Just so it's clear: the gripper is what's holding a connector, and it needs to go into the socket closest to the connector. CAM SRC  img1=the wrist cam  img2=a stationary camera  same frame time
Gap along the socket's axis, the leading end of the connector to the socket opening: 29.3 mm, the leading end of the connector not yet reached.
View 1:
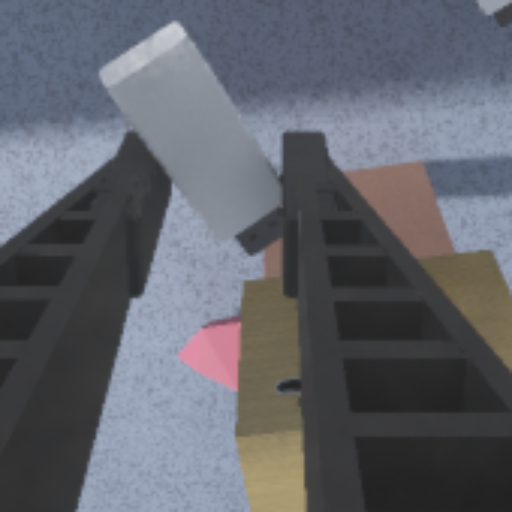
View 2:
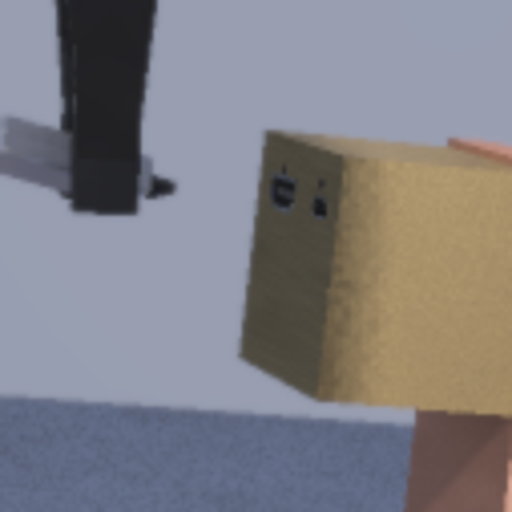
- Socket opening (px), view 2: (319, 207)
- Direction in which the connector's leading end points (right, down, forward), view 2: [0.75, 0.26, 0.60]
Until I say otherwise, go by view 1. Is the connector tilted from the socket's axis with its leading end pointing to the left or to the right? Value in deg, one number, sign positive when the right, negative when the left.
19
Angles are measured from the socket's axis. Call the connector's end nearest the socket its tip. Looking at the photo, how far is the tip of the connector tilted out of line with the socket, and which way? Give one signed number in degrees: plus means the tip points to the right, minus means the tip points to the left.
19°
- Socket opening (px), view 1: (302, 384)
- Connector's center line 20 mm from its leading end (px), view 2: (70, 163)
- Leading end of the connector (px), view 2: (163, 190)
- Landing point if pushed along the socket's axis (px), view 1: (295, 387)
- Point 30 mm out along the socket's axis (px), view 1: (277, 233)
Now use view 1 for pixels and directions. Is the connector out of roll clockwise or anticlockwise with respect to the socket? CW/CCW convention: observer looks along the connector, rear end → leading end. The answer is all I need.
Anticlockwise
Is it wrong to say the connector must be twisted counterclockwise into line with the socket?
Yes
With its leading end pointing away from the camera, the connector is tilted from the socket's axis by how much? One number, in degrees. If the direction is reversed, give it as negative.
10
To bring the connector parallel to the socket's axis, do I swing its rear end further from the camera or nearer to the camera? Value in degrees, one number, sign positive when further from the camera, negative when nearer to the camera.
10
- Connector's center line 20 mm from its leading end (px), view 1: (207, 149)
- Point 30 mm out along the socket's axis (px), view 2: (157, 192)
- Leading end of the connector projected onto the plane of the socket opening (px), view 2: (322, 205)
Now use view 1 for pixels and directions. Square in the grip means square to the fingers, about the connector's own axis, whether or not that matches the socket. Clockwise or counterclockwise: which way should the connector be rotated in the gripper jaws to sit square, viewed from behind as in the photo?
Clockwise
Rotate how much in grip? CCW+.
-22°
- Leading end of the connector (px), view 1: (270, 240)
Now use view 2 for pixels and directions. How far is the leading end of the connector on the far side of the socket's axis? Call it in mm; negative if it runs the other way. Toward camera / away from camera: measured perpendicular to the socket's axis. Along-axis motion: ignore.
-1.3
